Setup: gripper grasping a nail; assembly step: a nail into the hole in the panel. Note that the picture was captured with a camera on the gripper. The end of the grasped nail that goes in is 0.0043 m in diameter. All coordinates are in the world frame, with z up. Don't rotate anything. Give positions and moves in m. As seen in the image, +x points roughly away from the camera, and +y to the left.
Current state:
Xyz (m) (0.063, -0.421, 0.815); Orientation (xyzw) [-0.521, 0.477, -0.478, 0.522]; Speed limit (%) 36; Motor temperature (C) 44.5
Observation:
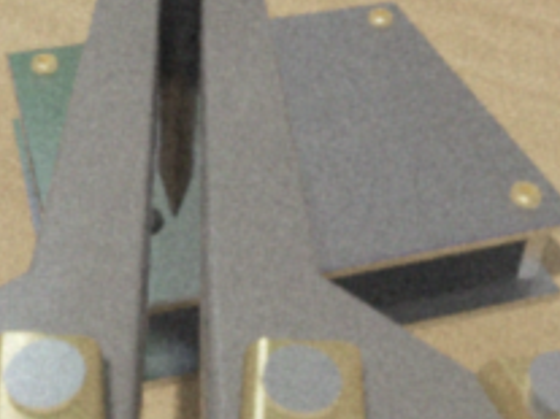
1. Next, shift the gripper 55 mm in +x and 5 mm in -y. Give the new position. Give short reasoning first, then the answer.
Now at (0.063, -0.421, 0.815)
Move by (0.055, -0.005, 0.000)
x: 0.063 + 0.055 = 0.118
y: -0.421 - 0.005 = -0.426
z: 0.815 + 0.000 = 0.815
Answer: (0.118, -0.426, 0.815)
